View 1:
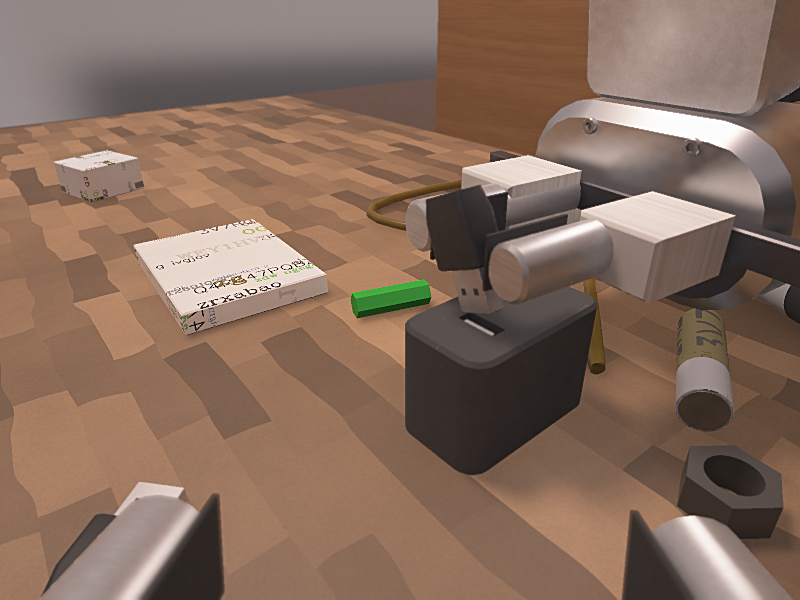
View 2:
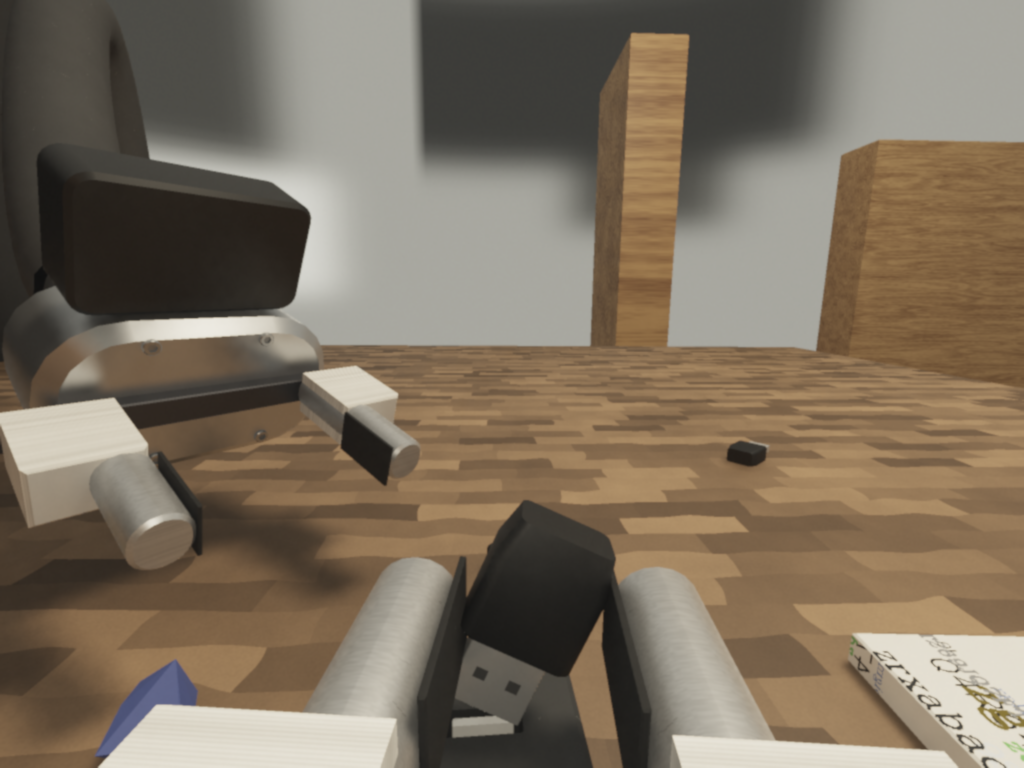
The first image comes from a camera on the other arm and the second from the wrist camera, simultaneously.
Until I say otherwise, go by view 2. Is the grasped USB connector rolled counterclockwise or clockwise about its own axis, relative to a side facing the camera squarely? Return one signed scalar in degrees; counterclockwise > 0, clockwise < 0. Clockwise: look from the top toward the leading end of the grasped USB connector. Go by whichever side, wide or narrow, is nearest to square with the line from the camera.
14
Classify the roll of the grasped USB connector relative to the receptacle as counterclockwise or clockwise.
Clockwise
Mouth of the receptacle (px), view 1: (481, 323)
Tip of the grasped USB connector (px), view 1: (482, 310)
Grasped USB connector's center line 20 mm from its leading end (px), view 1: (463, 234)
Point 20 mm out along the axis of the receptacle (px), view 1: (486, 252)
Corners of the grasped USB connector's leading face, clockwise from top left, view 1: (461, 312), (475, 307), (503, 308), (489, 314)
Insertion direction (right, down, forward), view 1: [0.01, 0.88, 0.47]
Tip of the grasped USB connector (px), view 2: (482, 699)
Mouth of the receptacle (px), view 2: (483, 721)
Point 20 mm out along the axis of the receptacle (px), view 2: (482, 606)
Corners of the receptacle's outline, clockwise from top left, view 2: (444, 710), (520, 705), (524, 732), (442, 738)
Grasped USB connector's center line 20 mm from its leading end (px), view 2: (536, 591)
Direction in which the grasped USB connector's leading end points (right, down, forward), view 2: [-0.41, 0.90, 0.15]
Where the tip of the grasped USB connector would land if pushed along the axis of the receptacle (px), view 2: (483, 720)
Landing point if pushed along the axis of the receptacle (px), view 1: (481, 323)
